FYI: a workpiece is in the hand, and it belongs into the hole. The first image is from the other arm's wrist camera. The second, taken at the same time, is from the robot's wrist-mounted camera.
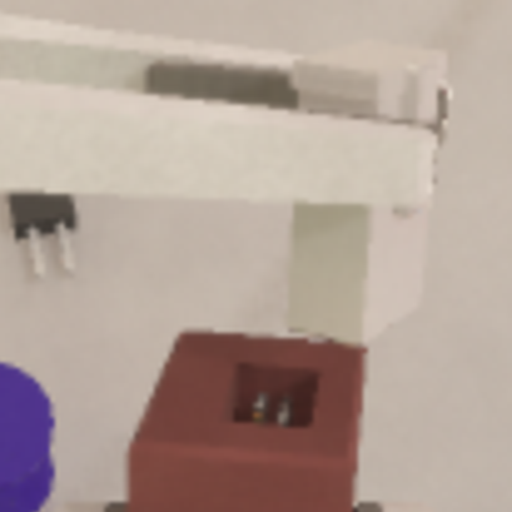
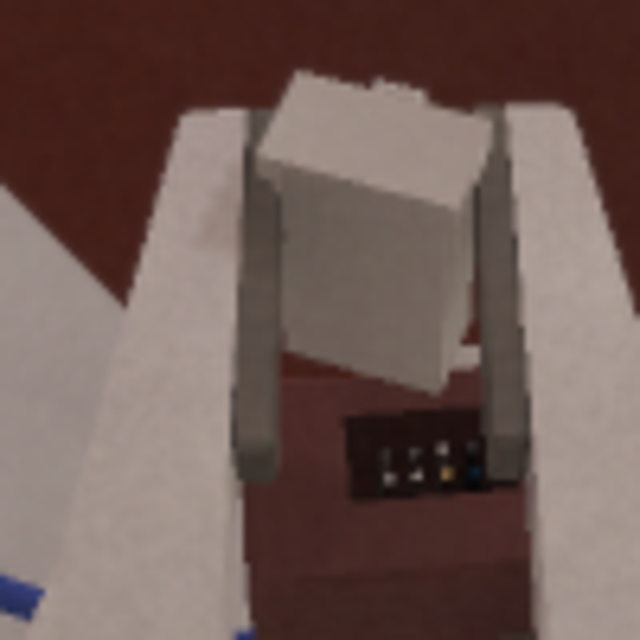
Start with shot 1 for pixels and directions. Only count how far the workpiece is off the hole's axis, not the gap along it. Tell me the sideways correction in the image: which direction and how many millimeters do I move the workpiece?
Left, 6.2 mm
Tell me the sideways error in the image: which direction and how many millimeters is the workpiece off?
Right, 6.2 mm
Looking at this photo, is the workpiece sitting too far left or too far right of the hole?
It's sitting too far right.
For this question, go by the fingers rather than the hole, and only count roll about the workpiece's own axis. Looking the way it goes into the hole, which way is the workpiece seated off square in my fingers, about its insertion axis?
Clockwise
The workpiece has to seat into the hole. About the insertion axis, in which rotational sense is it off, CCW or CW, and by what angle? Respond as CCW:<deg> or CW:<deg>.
CW:24.1
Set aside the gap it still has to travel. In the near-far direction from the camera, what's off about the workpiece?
It's too far from the camera.
